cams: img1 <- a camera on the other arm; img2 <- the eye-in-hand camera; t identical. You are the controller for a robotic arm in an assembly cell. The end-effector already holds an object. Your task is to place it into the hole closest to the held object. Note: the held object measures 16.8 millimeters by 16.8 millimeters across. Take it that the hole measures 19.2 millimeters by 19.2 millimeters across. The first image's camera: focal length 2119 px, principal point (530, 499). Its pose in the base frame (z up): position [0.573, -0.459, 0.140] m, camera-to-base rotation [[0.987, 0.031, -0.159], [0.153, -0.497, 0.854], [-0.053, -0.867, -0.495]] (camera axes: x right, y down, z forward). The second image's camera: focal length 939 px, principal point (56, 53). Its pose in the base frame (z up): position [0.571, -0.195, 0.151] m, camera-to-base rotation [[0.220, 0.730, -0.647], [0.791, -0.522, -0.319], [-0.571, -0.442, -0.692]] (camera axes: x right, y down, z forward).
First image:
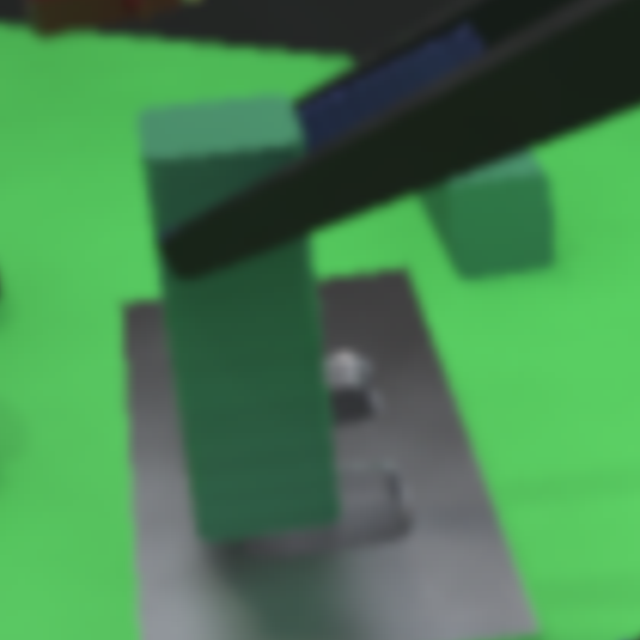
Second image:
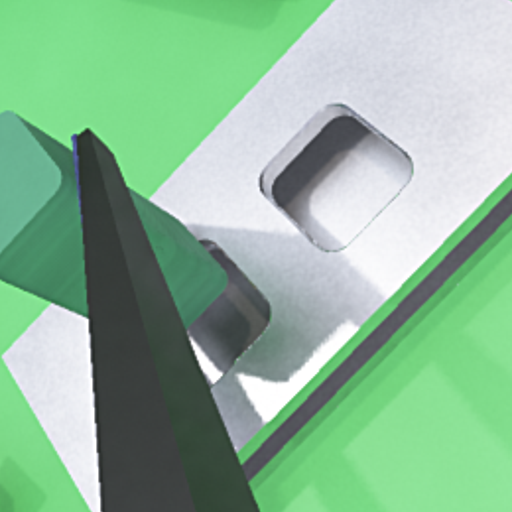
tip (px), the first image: (264, 498)
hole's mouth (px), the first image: (324, 508)
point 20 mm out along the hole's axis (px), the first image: (307, 357)
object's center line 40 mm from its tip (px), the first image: (224, 179)
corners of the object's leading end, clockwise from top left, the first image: (189, 474), (327, 456), (343, 523), (197, 544)
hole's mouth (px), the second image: (198, 315)
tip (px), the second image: (166, 281)
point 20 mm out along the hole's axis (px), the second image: (135, 281)
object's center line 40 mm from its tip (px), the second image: (21, 202)
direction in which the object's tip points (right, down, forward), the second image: [0.57, 0.44, 0.69]
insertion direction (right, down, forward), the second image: [0.57, 0.44, 0.69]
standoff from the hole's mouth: 3 mm
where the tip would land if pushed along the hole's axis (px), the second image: (174, 286)
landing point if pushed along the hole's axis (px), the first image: (267, 517)

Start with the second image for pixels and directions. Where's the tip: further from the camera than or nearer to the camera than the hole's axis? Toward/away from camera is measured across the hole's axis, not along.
further

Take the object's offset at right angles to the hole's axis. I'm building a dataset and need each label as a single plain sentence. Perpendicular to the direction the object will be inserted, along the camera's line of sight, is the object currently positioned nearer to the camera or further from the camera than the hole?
It is positioned further from the camera.

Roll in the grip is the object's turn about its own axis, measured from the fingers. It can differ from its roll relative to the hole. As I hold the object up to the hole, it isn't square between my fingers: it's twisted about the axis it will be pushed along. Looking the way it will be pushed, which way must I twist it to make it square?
Clockwise

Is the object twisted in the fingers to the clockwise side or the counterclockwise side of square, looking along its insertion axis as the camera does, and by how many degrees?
the counterclockwise side, 13 degrees

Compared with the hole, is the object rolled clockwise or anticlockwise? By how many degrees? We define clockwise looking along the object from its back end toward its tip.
0 degrees

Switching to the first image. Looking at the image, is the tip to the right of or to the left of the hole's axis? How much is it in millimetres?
left, 7 mm

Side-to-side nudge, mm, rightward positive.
7 mm
